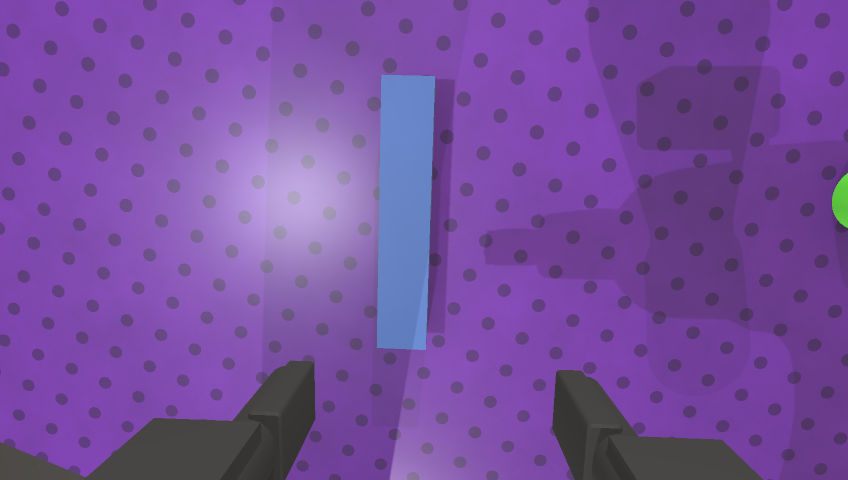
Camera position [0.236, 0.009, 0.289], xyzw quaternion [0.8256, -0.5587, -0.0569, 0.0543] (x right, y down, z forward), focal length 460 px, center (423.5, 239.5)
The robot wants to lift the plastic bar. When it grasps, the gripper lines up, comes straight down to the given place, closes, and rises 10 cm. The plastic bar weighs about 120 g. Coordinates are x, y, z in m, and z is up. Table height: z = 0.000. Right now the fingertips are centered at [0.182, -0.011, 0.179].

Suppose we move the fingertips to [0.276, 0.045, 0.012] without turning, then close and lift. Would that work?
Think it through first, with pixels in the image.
Open fingertips: [355, 79] and [460, 81]
Their height above the table: 0.012 m
Way in: clear.
The fingers overlap it by 0.018 m from their tips.
Width at the pads: 0.028 m
Once gripped, the pads press on it head-on.
Weight: about 120 g
Center of mass: [406, 215], 0.077 m horizontally from the middle of where it's gripped
The pads can hold that.
Answer: Yes

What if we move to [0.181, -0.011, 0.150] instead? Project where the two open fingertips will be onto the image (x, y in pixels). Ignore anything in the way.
[338, 350] and [530, 356]

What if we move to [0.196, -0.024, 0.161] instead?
[387, 333] and [597, 339]
